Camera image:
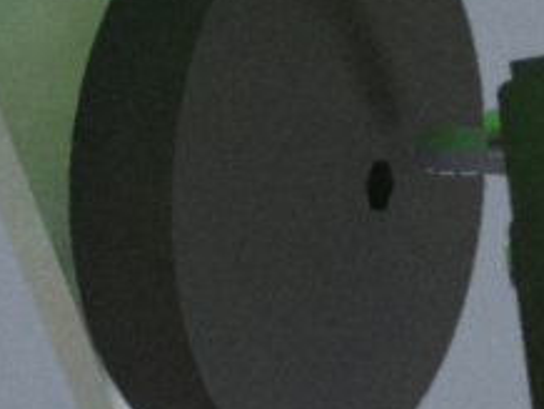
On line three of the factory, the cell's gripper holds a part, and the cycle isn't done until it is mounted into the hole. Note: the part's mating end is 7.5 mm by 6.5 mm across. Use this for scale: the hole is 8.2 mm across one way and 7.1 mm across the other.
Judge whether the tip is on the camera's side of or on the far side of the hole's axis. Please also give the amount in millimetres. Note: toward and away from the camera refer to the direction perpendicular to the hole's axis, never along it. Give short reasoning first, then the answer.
Tip at (426, 148), hole at (380, 185)
Gap along the axis ≈ 3.2 mm
Pushed straight in, it lands at (407, 147)
Its miss has a component of 24.3 px away from the camera
Scale that way ≈ 3.5 px/mm
Offset = 24.3 / 3.5 = 6.9 mm
Answer: far side, 6.9 mm
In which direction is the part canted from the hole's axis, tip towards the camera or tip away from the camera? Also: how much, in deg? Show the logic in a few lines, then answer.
If it were straight, the part would be seen about 62° from end-on
It's seen about 62° from end-on
Its tail end leans 62 - 62 = 0°
Answer: 0°
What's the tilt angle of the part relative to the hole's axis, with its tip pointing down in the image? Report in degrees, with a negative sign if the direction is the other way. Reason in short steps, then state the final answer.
Tip at (426, 148)
10 mm back along its center line: (490, 151)
If it were straight, that would be at (490, 152)
The difference has a component of 0.6 px up in the image
At about 7.24 px/mm, that's 0.6 / 7.24 = 0.1 mm
Its tail end leans asin(0.1 / 10) = 1° that way, so its tip points down in the image
Answer: 1
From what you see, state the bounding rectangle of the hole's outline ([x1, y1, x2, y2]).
[365, 160, 393, 211]
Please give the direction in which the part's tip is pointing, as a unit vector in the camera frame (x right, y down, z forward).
[-0.88, -0.07, 0.47]
